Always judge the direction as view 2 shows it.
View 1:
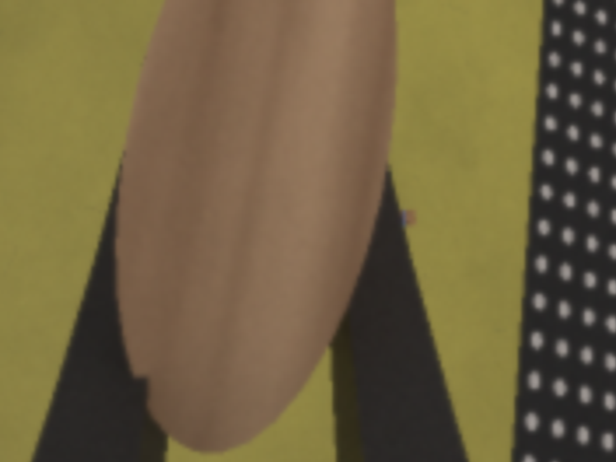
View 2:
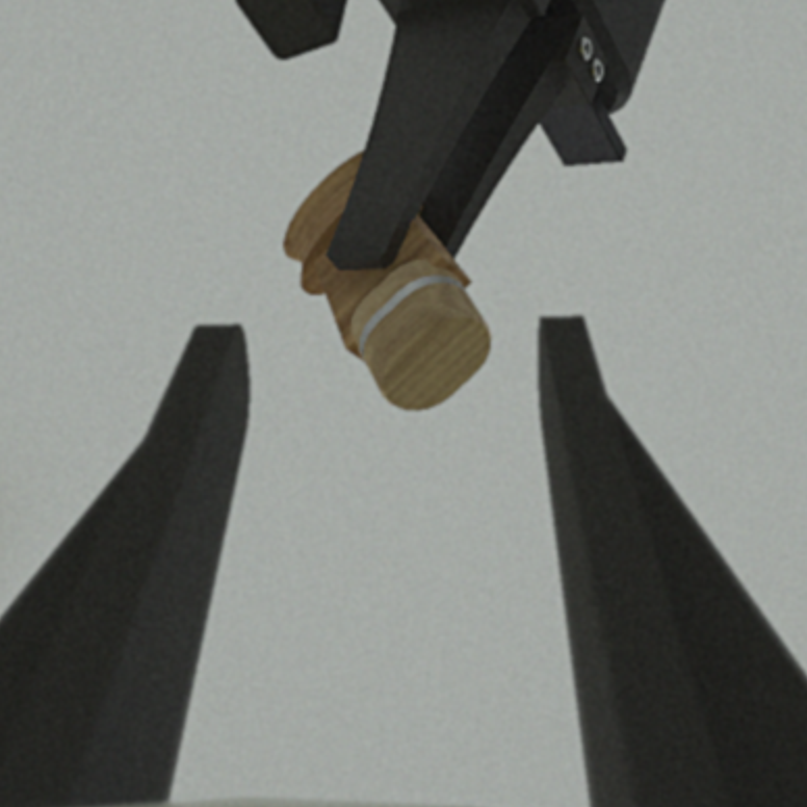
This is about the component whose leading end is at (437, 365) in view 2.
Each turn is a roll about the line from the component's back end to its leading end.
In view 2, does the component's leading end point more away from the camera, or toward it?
Toward
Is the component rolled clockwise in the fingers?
No
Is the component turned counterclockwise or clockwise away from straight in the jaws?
Counterclockwise
